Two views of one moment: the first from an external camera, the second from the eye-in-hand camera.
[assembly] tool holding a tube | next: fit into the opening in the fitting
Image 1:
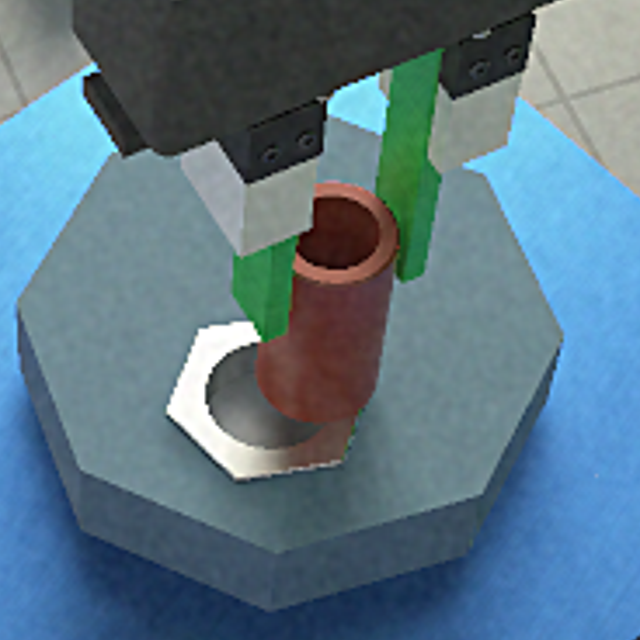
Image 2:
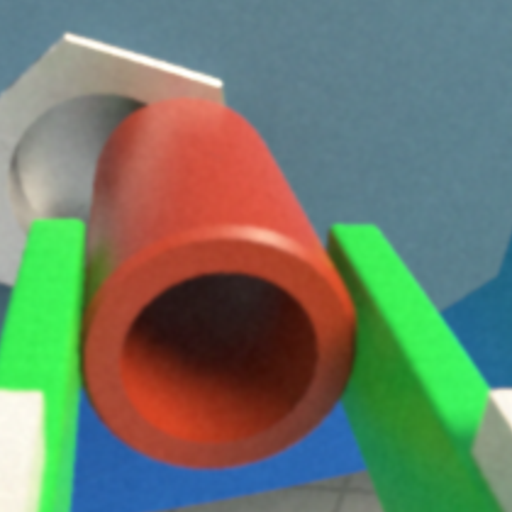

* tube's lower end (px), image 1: [317, 371]
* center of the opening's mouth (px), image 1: [269, 394]
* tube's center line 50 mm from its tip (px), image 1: [333, 242]
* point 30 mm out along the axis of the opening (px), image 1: [277, 319]
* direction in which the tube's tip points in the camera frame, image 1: [0.01, 0.44, 0.90]
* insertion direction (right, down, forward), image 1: [0.01, 0.44, 0.90]
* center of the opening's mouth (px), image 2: [103, 187]
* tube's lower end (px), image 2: [184, 186]
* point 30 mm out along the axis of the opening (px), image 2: [98, 265]
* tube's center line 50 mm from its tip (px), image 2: [216, 344]
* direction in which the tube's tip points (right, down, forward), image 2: [0.03, -0.39, 0.92]
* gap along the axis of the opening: 0.1 mm
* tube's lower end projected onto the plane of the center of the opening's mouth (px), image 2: [184, 186]
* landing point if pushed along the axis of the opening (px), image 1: [316, 372]

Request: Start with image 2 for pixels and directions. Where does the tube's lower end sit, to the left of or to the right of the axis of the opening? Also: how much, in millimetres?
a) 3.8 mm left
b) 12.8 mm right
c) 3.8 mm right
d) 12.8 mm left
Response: b

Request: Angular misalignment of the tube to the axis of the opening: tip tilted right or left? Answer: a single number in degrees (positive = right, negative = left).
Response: 0

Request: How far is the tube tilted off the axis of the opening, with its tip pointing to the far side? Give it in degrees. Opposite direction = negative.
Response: 0

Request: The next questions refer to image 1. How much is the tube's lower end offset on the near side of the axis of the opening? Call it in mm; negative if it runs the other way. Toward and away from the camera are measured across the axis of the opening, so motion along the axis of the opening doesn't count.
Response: -7.5

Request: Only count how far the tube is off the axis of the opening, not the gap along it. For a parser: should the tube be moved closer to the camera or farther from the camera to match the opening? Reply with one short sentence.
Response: It should be moved closer to the camera.
